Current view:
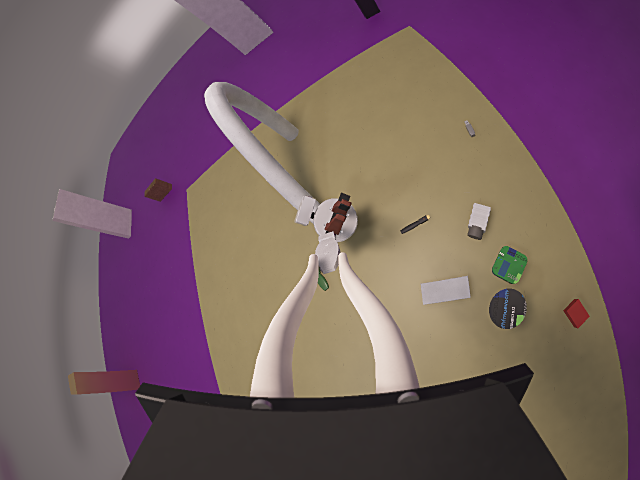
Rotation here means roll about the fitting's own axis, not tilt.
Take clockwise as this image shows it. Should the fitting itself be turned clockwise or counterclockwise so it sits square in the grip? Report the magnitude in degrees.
Clockwise, 16 degrees

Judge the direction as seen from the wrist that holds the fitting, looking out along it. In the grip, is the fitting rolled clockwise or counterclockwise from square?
Counterclockwise

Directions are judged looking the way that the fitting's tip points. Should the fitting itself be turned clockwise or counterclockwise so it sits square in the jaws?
Clockwise

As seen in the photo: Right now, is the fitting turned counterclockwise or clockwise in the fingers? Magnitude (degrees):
Counterclockwise, 16 degrees
